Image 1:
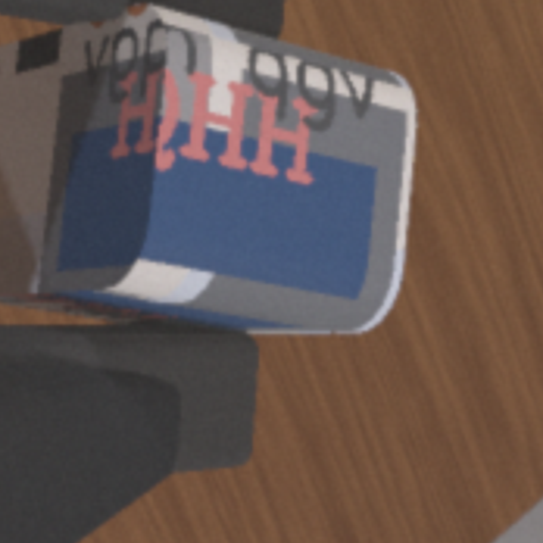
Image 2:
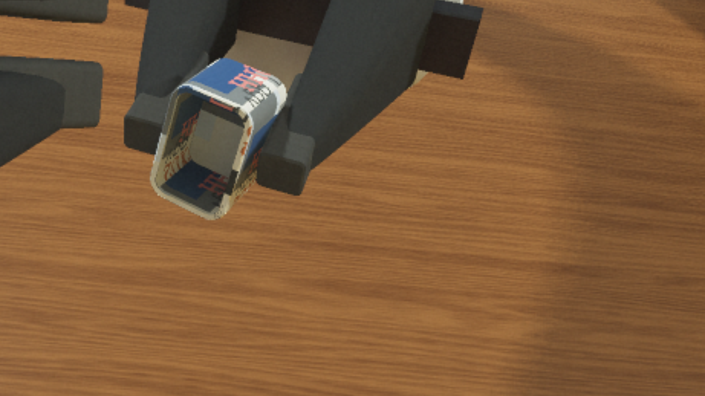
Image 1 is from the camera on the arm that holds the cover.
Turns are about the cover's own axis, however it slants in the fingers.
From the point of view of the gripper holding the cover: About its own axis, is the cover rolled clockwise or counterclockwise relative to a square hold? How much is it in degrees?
Counterclockwise, 6°
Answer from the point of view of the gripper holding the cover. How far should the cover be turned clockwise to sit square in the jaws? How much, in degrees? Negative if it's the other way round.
6
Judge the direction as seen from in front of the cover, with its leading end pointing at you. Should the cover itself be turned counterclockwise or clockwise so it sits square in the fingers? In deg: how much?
Counterclockwise, 6°
